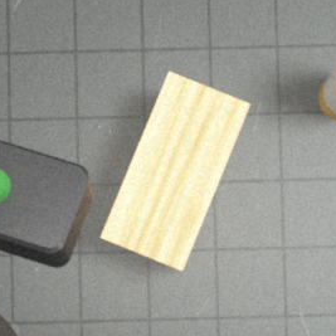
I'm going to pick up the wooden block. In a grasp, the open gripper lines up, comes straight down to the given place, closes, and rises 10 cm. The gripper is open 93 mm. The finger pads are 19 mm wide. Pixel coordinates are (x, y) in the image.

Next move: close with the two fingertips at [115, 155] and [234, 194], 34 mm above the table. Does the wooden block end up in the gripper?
Yes.
